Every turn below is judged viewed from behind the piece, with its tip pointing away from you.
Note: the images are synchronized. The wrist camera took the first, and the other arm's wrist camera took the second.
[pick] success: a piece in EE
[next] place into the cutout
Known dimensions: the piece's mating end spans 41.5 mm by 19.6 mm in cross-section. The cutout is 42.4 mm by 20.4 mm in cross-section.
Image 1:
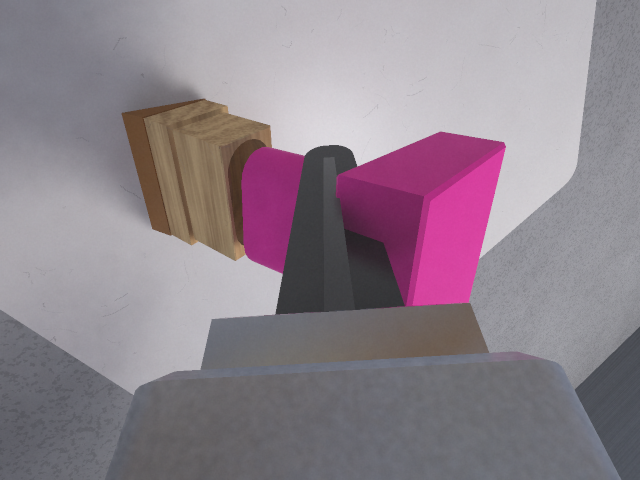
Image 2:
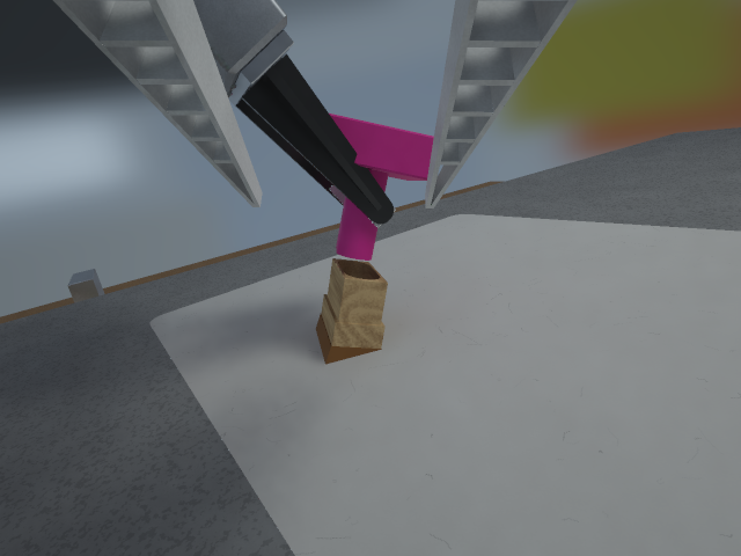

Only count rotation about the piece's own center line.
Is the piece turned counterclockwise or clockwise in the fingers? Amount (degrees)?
Clockwise, 15°
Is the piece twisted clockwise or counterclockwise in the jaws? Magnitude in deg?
Clockwise, 15°
